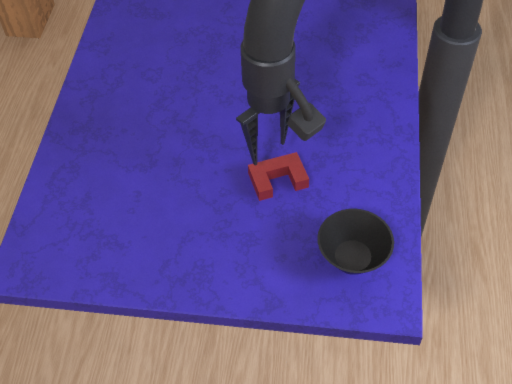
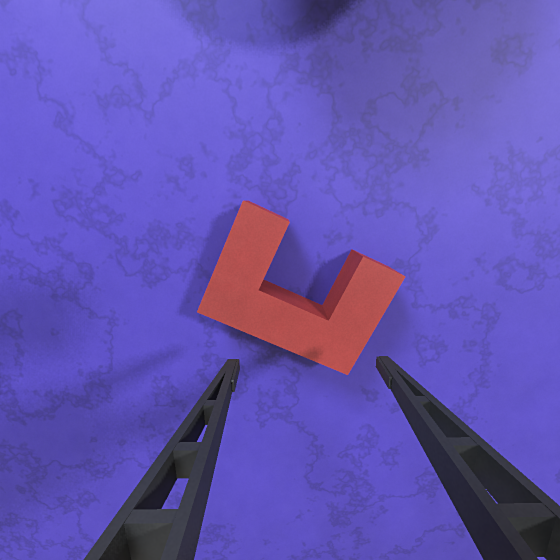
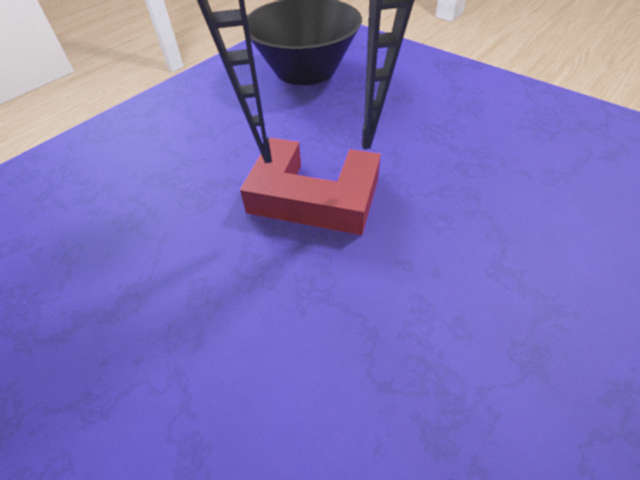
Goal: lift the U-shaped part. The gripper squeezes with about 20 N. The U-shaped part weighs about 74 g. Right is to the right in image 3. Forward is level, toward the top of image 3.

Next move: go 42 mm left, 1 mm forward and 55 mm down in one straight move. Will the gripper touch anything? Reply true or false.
true
